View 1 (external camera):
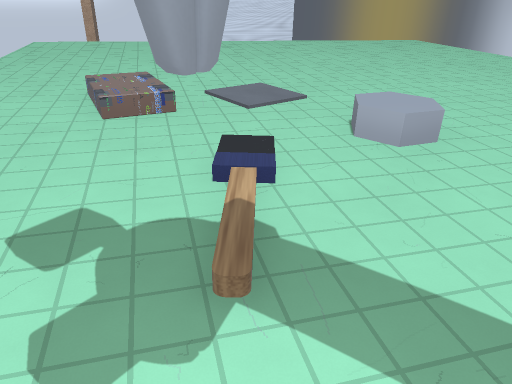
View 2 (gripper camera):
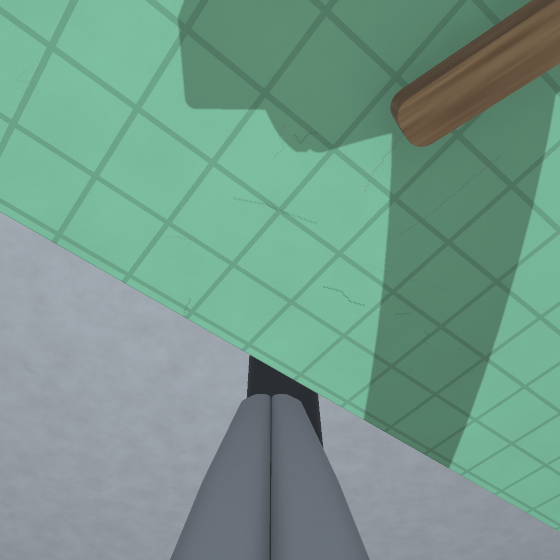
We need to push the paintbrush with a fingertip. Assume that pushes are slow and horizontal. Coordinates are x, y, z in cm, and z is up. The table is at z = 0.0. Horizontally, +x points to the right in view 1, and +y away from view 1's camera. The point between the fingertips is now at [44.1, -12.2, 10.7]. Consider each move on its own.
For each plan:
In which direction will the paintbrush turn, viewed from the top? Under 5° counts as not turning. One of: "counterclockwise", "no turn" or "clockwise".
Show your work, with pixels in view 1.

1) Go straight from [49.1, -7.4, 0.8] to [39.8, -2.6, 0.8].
Center of mass: [243, 177]
Path: [333, 289] to [147, 226]
Looking along the push, its line passes 8.5 cm left of the center of mass.
Pushing on the left turns it clockwise.
Answer: clockwise

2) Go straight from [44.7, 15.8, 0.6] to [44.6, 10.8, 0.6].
Center of mass: [243, 177]
Path: [244, 128] to [242, 146]
Looking along the push, its line passes 0.4 cm right of the center of mass.
That leaves almost no lever to turn it.
Answer: no turn

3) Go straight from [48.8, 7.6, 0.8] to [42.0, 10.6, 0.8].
Center of mass: [243, 177]
Path: [295, 159] to [211, 144]
Looking along the push, its line passes 4.5 cm right of the center of mass.
Pushing on the right turns it counterclockwise.
Answer: counterclockwise
